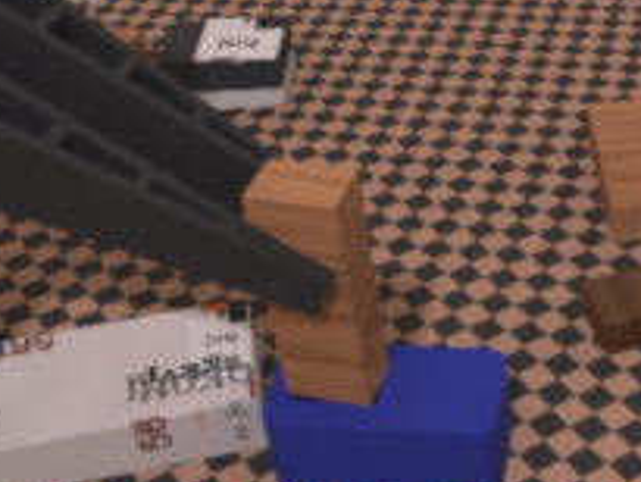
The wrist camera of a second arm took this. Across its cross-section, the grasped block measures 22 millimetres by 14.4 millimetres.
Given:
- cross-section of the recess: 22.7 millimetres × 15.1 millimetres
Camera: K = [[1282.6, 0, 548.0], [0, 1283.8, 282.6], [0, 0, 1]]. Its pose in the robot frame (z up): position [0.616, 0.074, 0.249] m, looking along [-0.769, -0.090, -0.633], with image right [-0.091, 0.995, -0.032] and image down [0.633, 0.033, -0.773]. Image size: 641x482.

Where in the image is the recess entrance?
[339, 380]
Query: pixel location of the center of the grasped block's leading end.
[339, 381]
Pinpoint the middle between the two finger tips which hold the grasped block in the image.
[342, 268]
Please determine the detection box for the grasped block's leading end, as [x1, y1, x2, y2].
[290, 356, 387, 406]
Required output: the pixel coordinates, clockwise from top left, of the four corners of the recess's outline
[302, 358], [388, 361], [377, 402], [288, 399]
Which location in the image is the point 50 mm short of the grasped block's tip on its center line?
[309, 226]
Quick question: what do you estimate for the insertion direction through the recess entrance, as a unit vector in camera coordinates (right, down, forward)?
[0.03, 0.77, 0.63]
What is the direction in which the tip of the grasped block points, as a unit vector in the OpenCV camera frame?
[0.03, 0.76, 0.65]
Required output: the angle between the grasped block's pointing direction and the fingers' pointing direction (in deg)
64°
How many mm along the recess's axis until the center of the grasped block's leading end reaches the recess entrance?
0.4 mm
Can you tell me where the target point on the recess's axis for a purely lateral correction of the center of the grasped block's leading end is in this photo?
[339, 378]
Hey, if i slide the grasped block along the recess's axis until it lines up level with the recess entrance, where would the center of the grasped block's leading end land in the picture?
[339, 382]
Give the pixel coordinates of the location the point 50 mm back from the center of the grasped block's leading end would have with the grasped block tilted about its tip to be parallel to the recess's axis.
[309, 223]
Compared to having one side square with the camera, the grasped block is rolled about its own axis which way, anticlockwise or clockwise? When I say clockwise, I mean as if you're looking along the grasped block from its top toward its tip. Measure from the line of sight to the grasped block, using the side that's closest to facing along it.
clockwise
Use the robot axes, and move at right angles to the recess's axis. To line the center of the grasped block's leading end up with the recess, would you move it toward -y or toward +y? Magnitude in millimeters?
-y, 0.2 mm
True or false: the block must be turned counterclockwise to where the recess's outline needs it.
True
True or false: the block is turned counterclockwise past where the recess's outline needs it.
False
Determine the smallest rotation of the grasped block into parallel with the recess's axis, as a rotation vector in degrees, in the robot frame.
[0, -1, 0]
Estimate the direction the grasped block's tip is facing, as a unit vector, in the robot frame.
[-0.03, 0.00, -1.00]
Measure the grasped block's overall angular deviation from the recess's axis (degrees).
1°
